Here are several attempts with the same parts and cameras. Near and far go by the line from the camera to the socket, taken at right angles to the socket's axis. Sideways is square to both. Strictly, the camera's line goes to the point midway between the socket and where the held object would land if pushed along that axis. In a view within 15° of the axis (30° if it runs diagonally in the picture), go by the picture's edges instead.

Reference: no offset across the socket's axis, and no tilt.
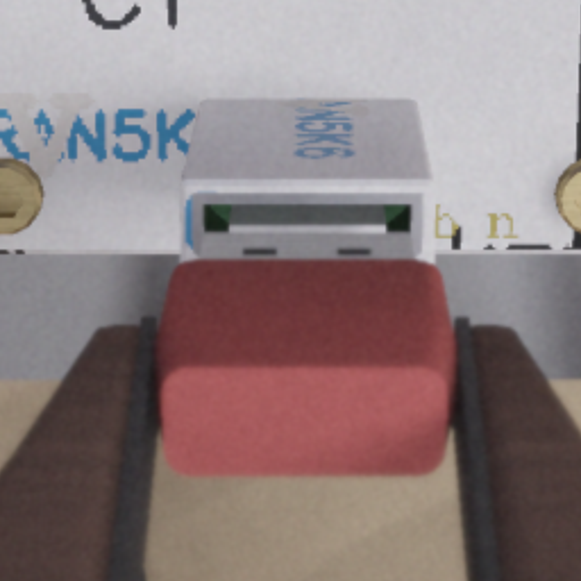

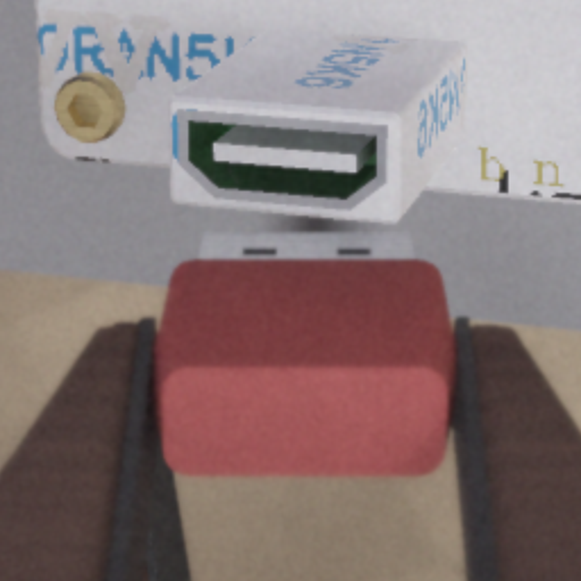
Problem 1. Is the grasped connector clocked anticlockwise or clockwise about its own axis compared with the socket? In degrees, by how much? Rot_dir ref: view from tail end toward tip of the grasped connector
0°

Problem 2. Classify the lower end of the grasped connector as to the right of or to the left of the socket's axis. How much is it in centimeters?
0.57 cm right

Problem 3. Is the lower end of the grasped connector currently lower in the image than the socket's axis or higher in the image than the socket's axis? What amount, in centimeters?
0.32 cm lower
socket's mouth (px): (281, 160)

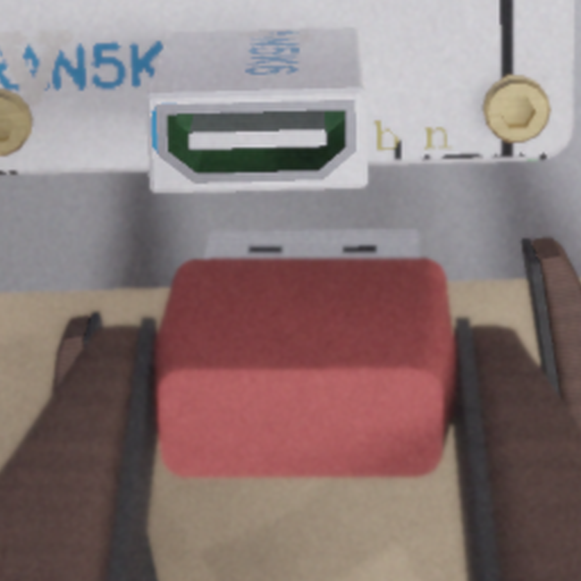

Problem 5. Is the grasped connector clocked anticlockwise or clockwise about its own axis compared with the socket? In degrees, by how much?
1° clockwise

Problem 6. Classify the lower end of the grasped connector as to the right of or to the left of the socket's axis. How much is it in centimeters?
0.48 cm right

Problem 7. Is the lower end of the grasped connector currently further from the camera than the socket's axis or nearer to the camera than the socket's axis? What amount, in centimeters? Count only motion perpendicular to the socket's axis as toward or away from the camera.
0.03 cm further

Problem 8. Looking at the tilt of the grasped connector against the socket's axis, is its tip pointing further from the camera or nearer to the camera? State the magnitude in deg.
1° nearer
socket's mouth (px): (257, 142)

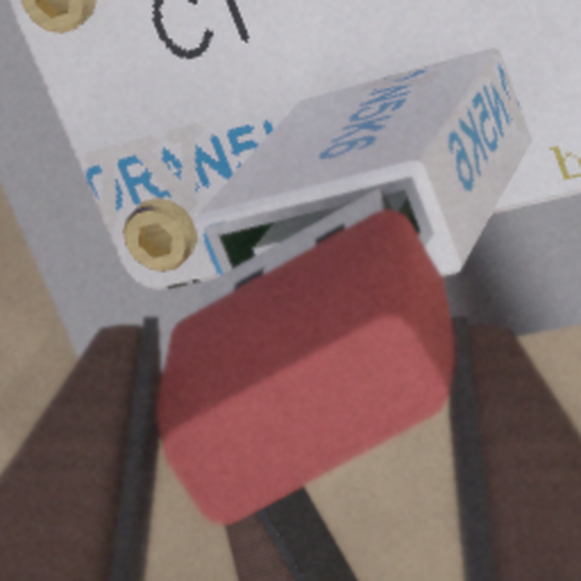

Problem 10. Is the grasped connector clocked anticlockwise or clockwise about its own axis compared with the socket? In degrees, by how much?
10° anticlockwise

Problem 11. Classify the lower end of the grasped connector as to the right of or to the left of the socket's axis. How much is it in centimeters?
0.02 cm left

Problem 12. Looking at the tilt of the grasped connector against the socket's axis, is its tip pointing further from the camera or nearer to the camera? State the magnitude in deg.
16° further
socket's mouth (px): (322, 245)

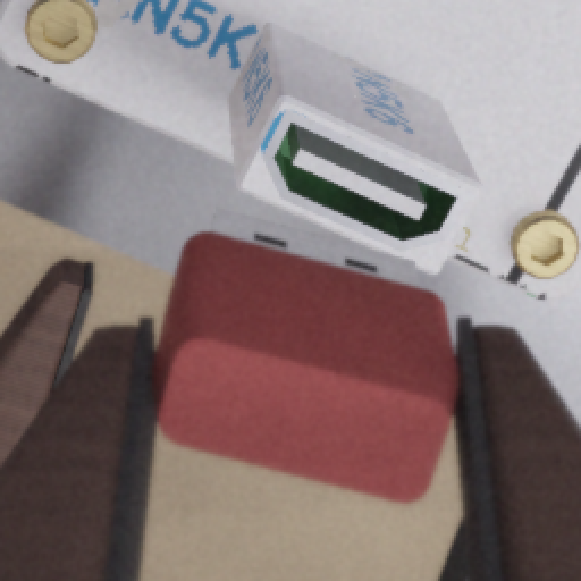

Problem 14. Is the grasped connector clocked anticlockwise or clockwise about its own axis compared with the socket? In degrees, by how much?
10° anticlockwise

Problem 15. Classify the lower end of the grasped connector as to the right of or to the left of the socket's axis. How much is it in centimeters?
0.51 cm left

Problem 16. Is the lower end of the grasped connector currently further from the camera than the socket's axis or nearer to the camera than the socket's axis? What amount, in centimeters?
0.28 cm nearer

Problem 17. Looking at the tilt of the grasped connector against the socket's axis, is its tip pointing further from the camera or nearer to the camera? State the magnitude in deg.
3° further
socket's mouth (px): (360, 188)

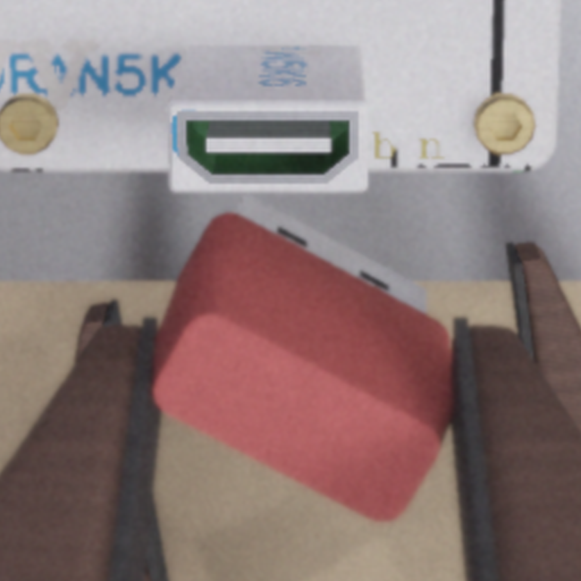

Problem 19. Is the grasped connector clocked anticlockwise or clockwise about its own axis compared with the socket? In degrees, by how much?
29° clockwise

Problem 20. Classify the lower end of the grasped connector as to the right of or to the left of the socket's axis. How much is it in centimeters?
0.45 cm right

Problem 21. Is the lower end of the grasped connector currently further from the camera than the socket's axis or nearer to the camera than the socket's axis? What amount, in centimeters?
0.35 cm nearer

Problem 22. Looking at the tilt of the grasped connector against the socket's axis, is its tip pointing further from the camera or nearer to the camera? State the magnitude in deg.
1° further
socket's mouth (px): (267, 147)

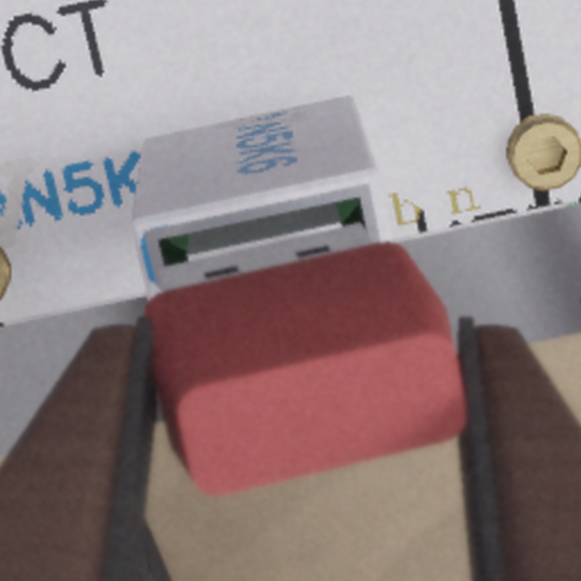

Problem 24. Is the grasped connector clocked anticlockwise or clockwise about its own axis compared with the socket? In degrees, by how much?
1° clockwise

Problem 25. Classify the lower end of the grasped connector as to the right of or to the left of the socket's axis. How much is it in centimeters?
0.02 cm left

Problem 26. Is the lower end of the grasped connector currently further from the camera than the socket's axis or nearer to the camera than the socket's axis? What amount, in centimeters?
0.03 cm nearer

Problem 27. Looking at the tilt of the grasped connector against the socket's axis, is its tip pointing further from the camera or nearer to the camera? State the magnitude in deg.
1° further
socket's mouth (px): (266, 251)
